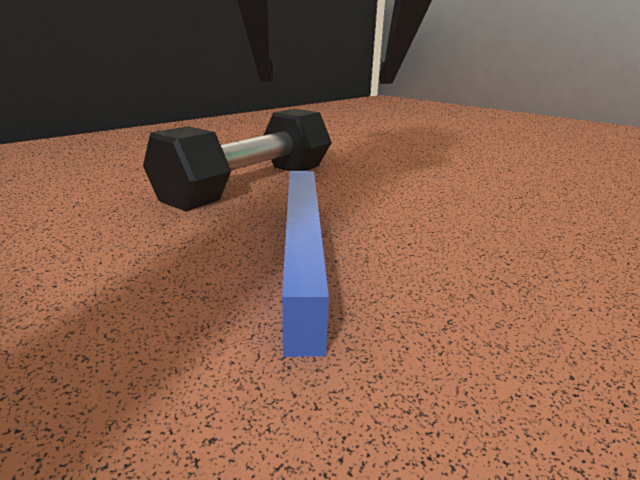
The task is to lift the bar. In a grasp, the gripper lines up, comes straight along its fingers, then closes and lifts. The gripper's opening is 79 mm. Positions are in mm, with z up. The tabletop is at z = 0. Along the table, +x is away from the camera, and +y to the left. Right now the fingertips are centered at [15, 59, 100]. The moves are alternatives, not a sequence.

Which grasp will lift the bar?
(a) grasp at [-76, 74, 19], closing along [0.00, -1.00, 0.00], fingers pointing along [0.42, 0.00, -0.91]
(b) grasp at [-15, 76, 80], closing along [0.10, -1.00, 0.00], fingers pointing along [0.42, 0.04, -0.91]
(a)

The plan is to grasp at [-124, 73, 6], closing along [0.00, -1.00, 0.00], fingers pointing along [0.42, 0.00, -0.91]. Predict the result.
It's held firmly, and lifts cleanly.

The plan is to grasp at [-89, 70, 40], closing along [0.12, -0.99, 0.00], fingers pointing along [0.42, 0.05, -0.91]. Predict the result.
The fingers miss it, and close on air.

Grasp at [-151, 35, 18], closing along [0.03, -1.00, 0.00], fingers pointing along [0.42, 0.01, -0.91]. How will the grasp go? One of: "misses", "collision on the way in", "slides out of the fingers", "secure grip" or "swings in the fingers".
collision on the way in

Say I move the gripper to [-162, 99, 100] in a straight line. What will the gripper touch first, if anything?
Nothing

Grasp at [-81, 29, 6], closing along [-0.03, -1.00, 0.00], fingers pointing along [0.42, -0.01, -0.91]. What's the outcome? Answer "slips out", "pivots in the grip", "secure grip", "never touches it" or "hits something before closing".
hits something before closing
